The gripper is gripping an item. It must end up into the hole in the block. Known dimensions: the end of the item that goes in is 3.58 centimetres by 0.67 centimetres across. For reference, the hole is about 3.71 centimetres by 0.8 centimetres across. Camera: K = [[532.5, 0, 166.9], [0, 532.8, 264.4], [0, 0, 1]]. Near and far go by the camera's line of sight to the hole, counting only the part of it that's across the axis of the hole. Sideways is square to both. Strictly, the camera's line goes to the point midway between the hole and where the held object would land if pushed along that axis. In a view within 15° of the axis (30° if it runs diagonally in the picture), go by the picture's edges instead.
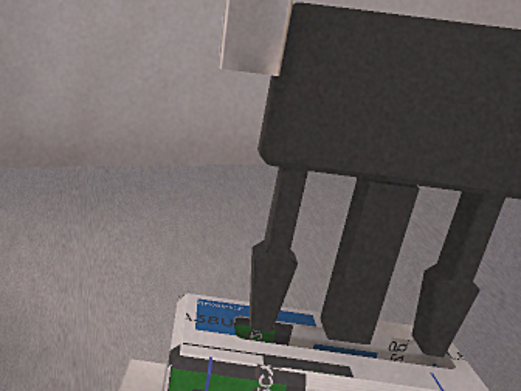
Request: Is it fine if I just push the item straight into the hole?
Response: Yes. It's lined up and straight, so guide it straight in.
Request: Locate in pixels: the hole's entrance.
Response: (341, 341)
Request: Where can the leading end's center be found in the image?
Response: (343, 333)
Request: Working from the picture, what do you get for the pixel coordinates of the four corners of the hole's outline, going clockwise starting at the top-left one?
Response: (233, 314), (440, 344), (458, 370), (235, 338)
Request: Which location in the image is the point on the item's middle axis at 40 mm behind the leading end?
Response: (413, 90)
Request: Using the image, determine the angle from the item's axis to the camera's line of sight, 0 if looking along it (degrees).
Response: 63°
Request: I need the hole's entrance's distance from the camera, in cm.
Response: 9.8 cm
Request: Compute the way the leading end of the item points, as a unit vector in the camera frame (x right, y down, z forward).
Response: [-0.11, 0.91, 0.40]
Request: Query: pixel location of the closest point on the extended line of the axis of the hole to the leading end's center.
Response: (343, 333)
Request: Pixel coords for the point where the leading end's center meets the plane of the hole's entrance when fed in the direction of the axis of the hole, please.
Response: (341, 341)
